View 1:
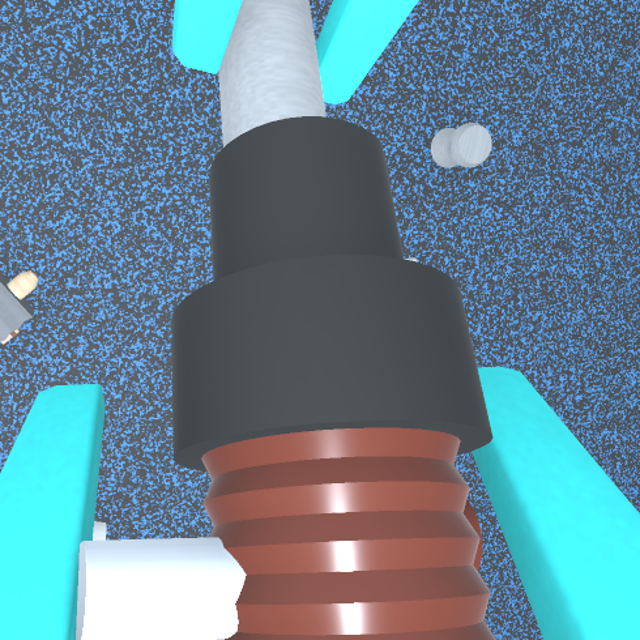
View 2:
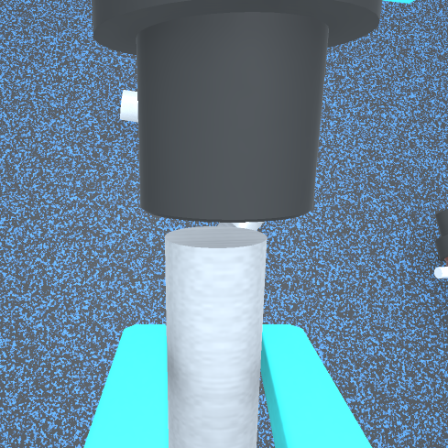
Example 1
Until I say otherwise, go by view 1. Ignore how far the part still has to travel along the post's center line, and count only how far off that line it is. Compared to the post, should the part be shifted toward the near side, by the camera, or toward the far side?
Toward the far side, 3.6 mm.
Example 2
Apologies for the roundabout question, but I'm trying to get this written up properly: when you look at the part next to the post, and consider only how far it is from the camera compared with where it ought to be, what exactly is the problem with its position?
It's too close to the camera
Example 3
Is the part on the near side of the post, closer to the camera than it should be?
Yes
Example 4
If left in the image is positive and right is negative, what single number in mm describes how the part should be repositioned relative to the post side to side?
+1.7 mm
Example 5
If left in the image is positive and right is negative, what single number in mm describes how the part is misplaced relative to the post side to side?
-1.7 mm
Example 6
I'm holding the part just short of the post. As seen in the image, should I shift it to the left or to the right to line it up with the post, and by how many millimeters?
To the left, 1.7 mm
